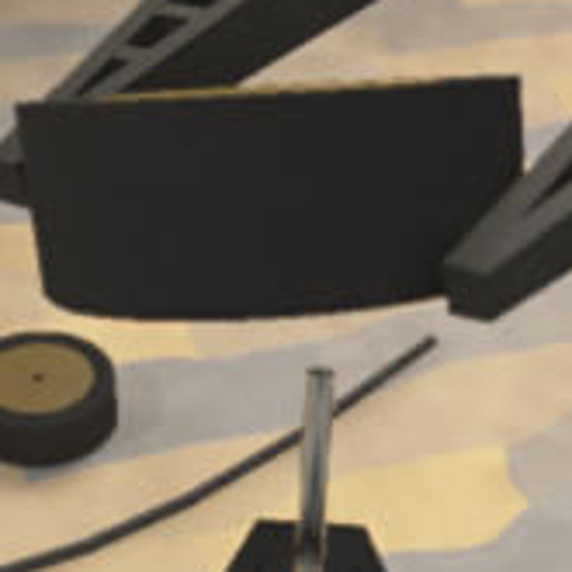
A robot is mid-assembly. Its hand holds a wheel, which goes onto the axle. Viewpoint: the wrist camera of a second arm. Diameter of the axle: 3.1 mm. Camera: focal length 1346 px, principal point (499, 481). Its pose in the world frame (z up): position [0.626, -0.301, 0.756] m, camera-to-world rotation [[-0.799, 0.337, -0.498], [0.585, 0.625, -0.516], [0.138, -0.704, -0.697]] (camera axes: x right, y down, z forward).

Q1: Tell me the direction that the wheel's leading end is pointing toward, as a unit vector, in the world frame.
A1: [0.13, 0.47, -0.87]
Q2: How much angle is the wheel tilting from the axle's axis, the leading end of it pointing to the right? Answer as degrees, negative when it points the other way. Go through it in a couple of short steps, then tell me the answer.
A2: Leading end at (292, 277)
10 mm back along its center line: (282, 176)
If it were straight, that would be at (297, 176)
The difference has a component of 15.7 px to the left
At about 10.34 px/mm, that's 15.7 / 10.34 = 1.5 mm
Its tail end leans asin(1.5 / 10) = 9° that way, so its leading end points to the right
Final answer: 9
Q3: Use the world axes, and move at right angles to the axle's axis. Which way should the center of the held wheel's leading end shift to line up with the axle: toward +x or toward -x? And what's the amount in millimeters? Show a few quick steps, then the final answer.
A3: Move to the right ≈ 3.5 mm, along [-0.84, 0.54, -0.01]
Move away from the viewer ≈ 1.6 mm, along [-0.48, -0.75, -0.46]
x: 3.5 × -0.84 + 1.6 × -0.48 = -3.7 mm
Final answer: -x, 3.7 mm
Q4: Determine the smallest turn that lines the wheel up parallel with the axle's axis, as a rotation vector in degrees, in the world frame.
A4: [-5, -6, -4]
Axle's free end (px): (321, 369)
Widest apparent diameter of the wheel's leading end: 485 px
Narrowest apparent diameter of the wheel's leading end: 73 px
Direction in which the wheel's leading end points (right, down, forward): [0.05, 0.95, 0.30]
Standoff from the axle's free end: 9.5 mm
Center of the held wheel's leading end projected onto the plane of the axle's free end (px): (286, 370)
